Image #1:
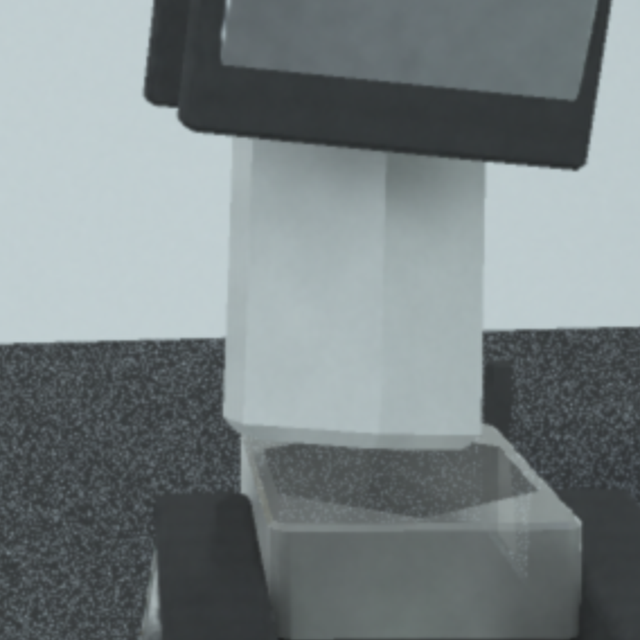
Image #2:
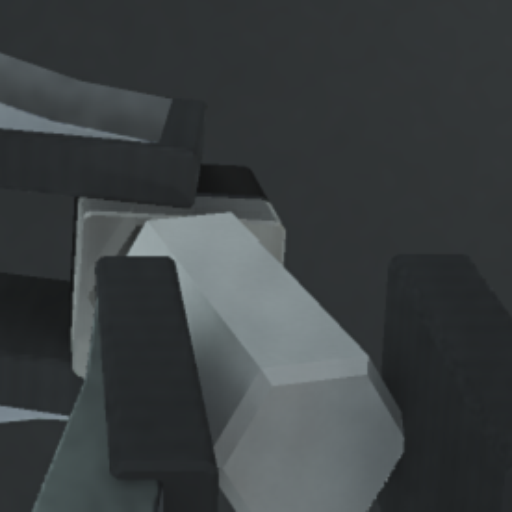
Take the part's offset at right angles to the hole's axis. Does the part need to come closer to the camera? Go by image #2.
No.

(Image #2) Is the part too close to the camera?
Yes.

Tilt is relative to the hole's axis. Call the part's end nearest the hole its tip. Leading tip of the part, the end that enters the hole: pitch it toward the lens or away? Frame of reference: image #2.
Away

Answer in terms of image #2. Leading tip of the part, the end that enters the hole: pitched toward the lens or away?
Toward the lens

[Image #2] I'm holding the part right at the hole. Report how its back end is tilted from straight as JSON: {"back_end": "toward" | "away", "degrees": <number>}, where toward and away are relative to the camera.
{"back_end": "away", "degrees": 8}

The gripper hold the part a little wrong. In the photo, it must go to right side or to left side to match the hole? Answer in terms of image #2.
Left side

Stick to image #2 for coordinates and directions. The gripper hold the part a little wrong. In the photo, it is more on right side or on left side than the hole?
Right side

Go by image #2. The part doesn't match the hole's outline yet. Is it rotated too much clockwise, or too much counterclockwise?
It's rotated too much counterclockwise.

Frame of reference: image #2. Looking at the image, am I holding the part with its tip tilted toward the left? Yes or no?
Yes

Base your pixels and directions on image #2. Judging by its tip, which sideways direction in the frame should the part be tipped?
Right

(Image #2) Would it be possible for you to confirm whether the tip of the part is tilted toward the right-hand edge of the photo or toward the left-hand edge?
It is tilted toward the left-hand edge.
